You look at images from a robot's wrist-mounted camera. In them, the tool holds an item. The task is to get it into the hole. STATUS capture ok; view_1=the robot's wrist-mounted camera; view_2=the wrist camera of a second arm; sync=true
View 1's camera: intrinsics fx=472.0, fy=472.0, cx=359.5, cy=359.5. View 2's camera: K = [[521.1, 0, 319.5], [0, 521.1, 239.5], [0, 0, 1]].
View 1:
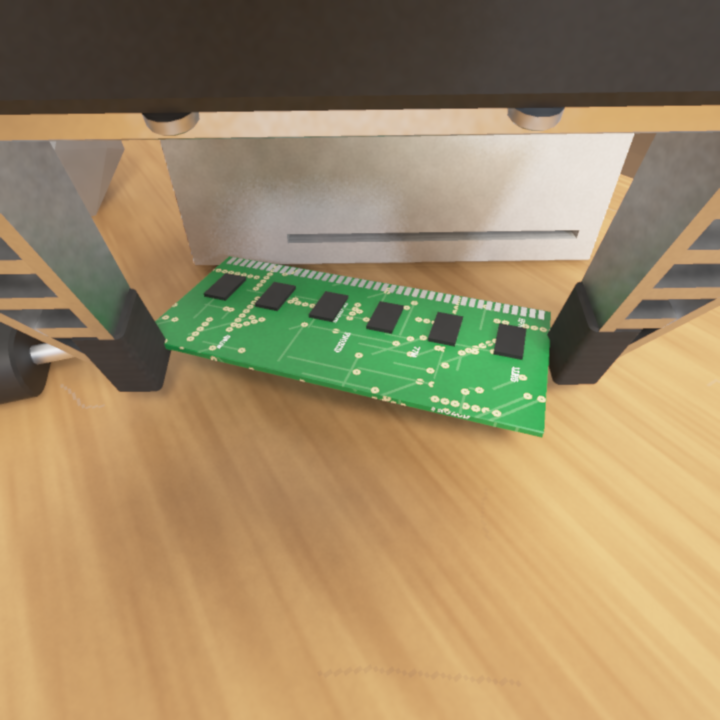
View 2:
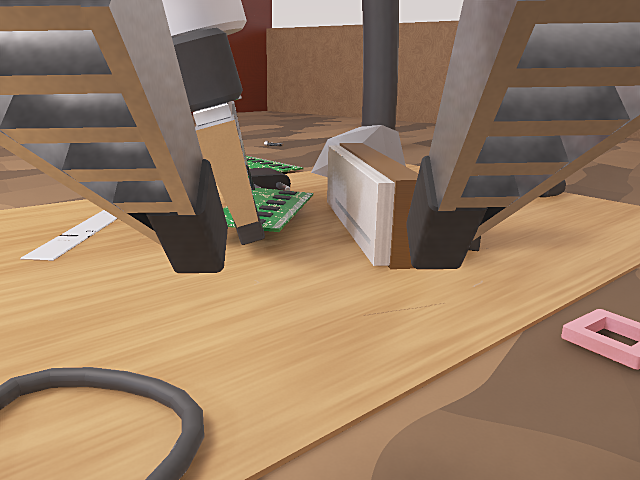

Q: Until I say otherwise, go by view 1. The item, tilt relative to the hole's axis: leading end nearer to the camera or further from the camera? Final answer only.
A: further

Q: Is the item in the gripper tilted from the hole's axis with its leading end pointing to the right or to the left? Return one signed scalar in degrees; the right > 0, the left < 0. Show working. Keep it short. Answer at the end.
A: Leading end at [376, 283]
30 mm back along its center line: [334, 354]
If it were straight, that would be at [381, 362]
The difference has a component of 45.0 px to the left
At about 4.66 px/mm, that's 45.0 / 4.66 = 9.7 mm
Its back end leans asin(9.7 / 30) = 19° that way, so its leading end points to the right
Answer: 19

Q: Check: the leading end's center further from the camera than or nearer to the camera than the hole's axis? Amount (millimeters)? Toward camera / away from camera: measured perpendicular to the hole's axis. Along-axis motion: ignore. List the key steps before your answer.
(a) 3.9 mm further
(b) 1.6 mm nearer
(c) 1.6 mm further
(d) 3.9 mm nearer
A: View 1: leading end at [376, 283], hole at [433, 236]
View 2: leading end at [298, 209], hole at [350, 218]
Let g be the gap along the axis, d the offset away from view 1's camera, and s the offset to the right in view 1
s ≈ -17.6 mm
In view 1 it looks 7.1 mm out along the axis: 0.48 g + 0.87 d + 0.11 s = 7.1
In view 2 it looks 29.0 mm out along the axis: 0.98 g + 0.01 d - 0.21 s = 29.0
Solving: g = 25.9 mm, d = -3.9 mm
Answer: d
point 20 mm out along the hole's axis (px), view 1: [442, 272]
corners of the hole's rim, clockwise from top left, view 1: [289, 234], [577, 229], [574, 239], [290, 243]
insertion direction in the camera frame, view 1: [-0.01, -0.67, 0.74]
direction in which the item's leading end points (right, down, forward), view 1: [0.32, -0.62, 0.72]
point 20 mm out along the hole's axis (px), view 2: [313, 219]
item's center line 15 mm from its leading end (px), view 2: [273, 207]
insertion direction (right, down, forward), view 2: [0.99, -0.03, 0.16]
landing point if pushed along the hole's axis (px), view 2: [343, 209]
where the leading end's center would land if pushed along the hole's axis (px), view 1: [372, 236]

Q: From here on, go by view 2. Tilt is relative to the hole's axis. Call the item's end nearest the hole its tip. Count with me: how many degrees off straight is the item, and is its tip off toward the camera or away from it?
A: 19 degrees, toward the camera.

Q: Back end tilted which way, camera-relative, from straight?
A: Away from the camera.
